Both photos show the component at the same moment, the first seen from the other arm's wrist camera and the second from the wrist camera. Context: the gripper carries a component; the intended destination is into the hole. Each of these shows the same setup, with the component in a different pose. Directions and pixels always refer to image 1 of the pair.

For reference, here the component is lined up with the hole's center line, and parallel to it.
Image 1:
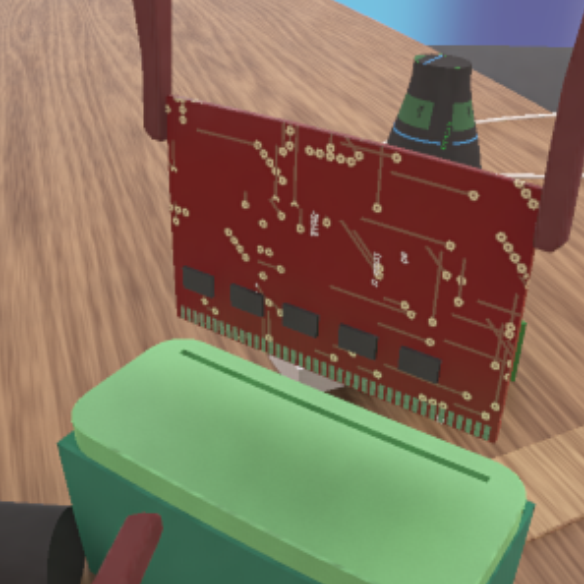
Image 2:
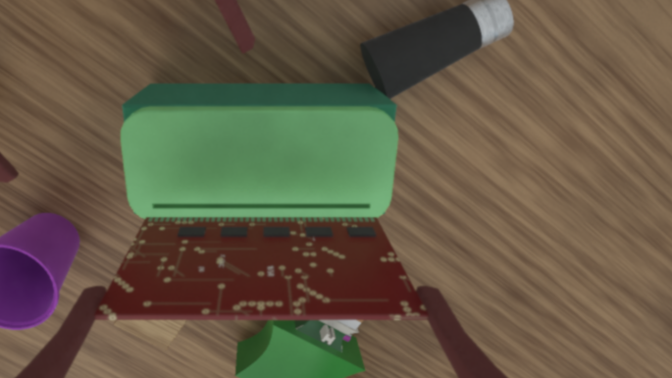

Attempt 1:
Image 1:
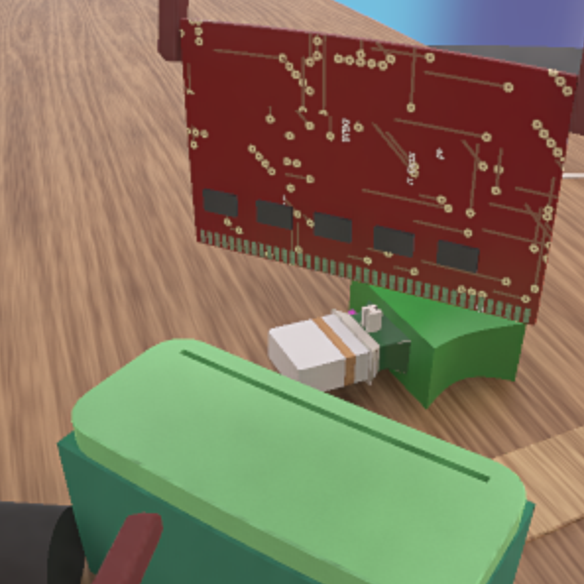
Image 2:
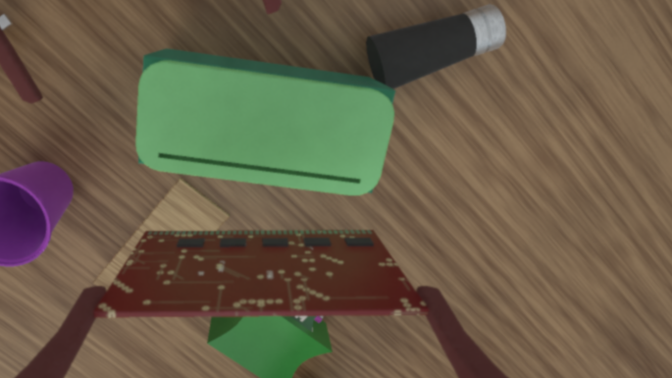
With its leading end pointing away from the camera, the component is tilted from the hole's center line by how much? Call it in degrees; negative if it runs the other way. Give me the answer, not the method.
4
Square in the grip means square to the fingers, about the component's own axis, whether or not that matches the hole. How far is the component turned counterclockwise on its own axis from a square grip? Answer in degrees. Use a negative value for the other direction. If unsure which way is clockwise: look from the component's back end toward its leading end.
0
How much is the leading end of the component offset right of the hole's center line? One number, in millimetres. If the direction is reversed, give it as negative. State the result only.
6.2
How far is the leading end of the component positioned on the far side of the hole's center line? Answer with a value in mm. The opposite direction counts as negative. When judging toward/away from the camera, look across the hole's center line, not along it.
14.4
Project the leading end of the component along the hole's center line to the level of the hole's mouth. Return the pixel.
(349, 374)
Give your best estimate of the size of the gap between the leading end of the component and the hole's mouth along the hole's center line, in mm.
26.3 mm

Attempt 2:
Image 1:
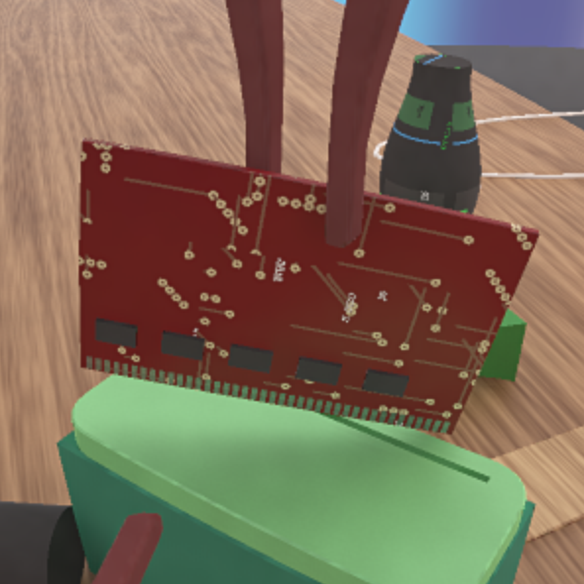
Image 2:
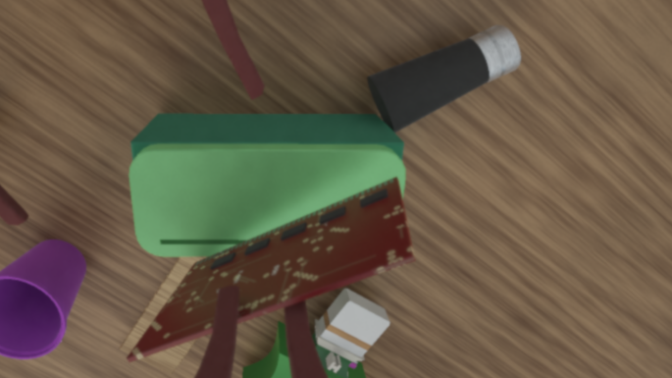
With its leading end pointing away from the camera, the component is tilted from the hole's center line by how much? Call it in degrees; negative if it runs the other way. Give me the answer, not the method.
8
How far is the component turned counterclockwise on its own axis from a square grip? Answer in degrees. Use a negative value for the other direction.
29
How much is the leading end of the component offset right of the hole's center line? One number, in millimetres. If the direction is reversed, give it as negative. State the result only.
-11.8
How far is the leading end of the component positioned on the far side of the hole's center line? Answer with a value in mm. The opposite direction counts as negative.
-5.3
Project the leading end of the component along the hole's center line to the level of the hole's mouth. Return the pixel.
(267, 425)
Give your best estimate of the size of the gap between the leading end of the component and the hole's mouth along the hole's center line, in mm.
6.9 mm

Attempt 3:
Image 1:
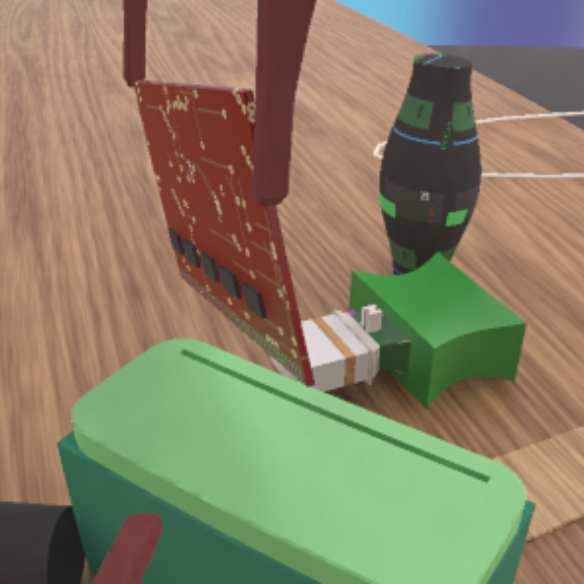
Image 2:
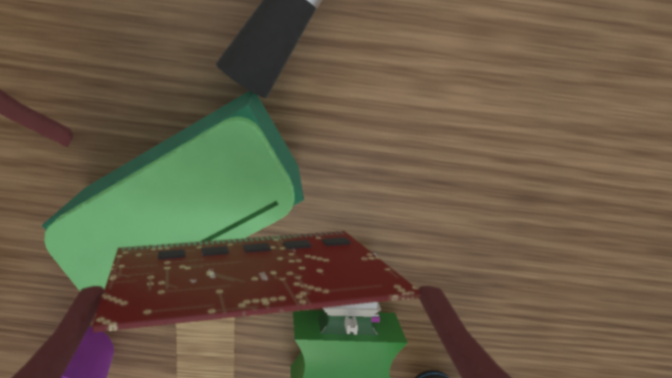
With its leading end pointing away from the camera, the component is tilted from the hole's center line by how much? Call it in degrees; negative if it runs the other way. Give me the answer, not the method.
-9
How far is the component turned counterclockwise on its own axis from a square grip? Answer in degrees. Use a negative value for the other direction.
1
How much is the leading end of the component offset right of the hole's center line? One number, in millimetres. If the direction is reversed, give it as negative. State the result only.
-19.4
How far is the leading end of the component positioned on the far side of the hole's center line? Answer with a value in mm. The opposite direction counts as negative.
14.0
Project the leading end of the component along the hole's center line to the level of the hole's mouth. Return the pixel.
(236, 374)
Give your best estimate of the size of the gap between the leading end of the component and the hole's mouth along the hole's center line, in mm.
15.0 mm
